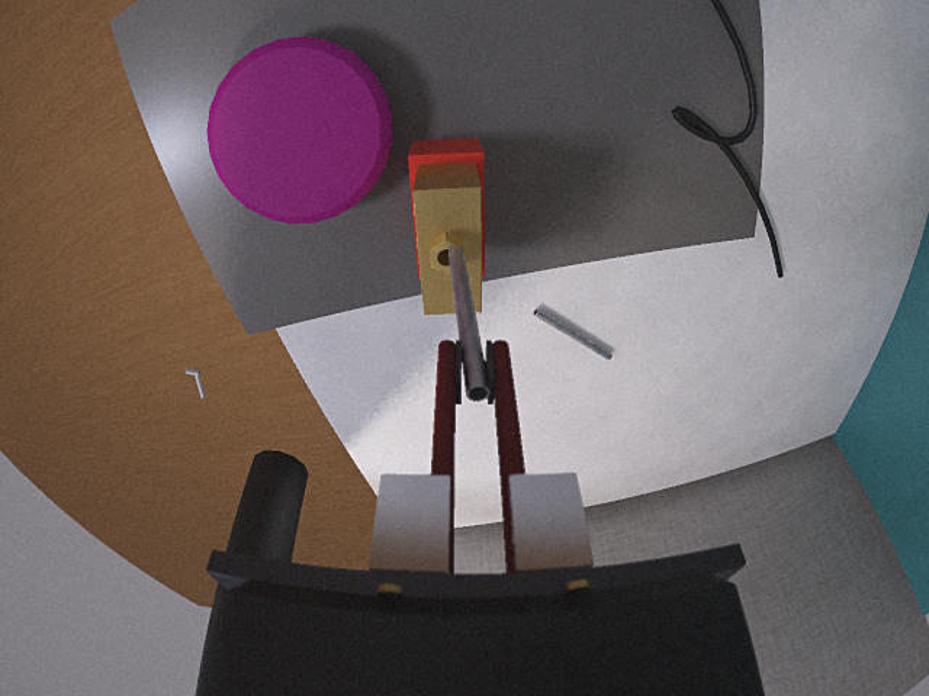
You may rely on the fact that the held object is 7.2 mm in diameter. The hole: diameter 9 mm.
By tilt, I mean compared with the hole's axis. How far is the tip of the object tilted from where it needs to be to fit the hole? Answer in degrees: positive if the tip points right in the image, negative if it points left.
-2°

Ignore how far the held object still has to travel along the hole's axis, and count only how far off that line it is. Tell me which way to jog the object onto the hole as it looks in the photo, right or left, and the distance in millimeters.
Left, 5 millimeters

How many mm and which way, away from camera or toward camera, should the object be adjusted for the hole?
4 mm away from the camera.
